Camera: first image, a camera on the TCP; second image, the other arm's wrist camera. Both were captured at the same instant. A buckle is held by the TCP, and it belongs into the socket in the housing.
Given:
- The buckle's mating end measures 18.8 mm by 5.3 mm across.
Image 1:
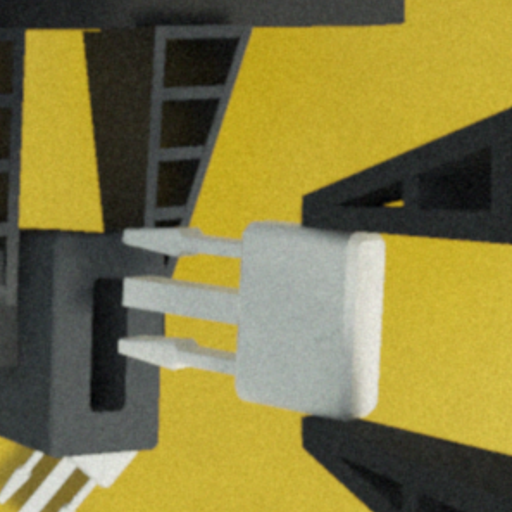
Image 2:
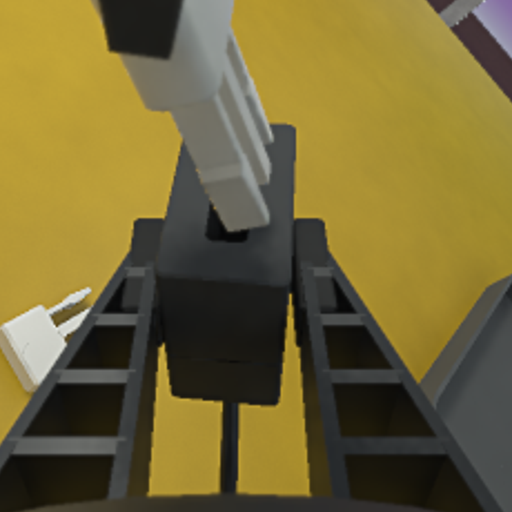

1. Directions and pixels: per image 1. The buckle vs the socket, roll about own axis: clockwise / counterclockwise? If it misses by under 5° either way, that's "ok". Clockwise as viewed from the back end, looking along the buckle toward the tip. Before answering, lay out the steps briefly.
Across its tip, its midline runs from (131, 350) to (136, 228)
Matched to the socket, that would run from (129, 350) to (137, 228)
So it's rolled about 2° counterclockwise
Answer: ok
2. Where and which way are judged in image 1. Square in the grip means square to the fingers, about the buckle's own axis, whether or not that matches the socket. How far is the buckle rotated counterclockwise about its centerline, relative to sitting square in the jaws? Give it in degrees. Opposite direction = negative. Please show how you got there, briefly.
Across its tip, its midline runs from (131, 350) to (136, 228)
Square in the fingers, that would run from (130, 350) to (136, 228)
So it's rolled about 1° counterclockwise
Answer: 1
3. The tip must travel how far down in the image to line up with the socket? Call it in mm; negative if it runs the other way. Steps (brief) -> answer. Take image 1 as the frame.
Tip at (133, 289), socket at (109, 344)
Gap along the axis ≈ 12.1 mm
Pushed straight in, it lands at (91, 284)
Its miss has a component of 56.6 px up in the image
Scale that way ≈ 6.87 px/mm
Offset = 56.6 / 6.87 = 8.2 mm
Answer: 8.2
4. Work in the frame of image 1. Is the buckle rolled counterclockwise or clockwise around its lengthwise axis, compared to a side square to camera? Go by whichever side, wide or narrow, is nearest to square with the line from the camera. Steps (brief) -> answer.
Across its tip, its midline runs from (131, 350) to (136, 228)
Square to the camera, that would run from (124, 350) to (143, 229)
So it's rolled about 10° counterclockwise
Answer: Counterclockwise
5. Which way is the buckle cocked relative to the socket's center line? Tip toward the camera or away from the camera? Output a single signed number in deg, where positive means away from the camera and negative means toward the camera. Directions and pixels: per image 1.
-19
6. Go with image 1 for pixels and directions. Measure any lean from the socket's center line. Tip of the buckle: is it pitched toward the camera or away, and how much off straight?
Toward, 19°
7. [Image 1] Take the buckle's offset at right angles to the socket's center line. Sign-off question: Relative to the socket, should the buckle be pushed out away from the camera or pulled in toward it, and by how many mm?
Out away from the camera, 4.8 mm
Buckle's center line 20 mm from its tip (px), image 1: (252, 308)
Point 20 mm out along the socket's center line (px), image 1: (183, 360)
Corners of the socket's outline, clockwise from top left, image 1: (92, 277), (128, 277), (125, 410), (89, 413)
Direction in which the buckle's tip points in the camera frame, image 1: [-0.77, -0.07, 0.64]
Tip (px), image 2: (251, 179)
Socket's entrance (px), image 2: (232, 190)
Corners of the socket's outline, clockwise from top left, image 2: (219, 144), (257, 146), (247, 243), (204, 240)
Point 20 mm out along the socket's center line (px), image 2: (232, 86)
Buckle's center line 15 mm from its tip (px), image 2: (212, 87)
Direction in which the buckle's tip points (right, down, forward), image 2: [0.32, 0.76, 0.56]
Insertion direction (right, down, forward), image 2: [0.01, 0.75, 0.67]
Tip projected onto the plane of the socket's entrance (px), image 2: (250, 238)
